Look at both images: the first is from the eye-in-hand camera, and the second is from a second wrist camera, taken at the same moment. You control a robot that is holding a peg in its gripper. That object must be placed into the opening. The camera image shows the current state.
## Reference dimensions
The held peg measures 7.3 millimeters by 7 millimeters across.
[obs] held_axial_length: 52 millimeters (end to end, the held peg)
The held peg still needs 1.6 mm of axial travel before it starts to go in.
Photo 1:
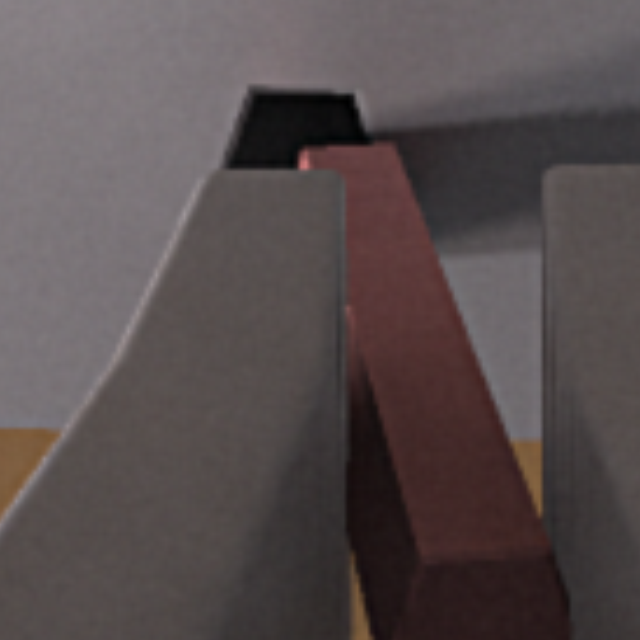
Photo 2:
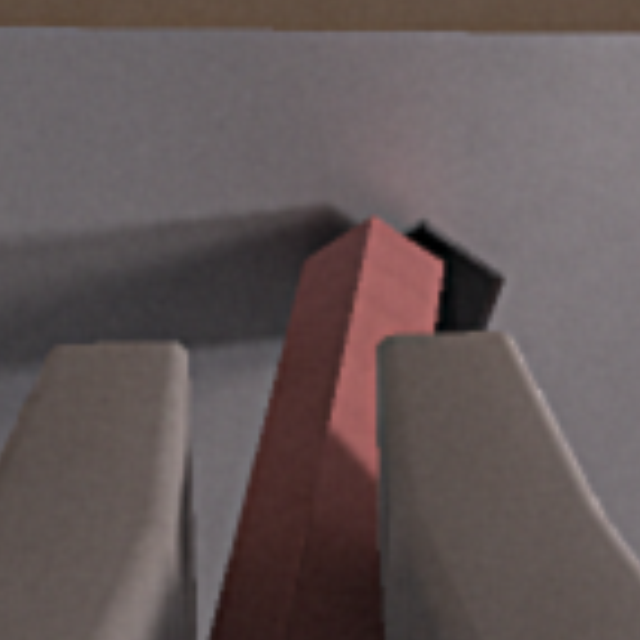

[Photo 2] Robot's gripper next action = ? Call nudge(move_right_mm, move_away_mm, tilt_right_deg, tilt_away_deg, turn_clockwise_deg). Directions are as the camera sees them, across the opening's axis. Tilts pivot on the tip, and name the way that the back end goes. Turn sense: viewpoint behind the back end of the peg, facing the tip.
nudge(2.2, 2.1, 7, -4, 2)
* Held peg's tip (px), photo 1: (349, 205)
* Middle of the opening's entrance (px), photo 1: (302, 159)
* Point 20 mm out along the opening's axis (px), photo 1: (284, 320)
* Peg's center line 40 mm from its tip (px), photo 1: (444, 506)
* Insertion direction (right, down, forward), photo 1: [-0.03, -0.18, 0.98]
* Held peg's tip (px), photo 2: (375, 281)
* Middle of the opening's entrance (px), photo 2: (419, 302)
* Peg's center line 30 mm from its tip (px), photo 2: (316, 576)
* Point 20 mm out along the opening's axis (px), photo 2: (439, 451)
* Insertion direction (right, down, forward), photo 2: [-0.03, -0.18, 0.98]
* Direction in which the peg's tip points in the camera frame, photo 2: [0.09, -0.27, 0.96]
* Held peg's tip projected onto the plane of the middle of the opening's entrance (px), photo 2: (374, 271)
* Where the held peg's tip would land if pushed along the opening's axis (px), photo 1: (350, 193)
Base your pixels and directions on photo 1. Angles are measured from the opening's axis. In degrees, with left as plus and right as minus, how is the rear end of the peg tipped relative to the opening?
-6.2°
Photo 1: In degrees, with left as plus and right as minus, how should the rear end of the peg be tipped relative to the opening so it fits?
+6.2°
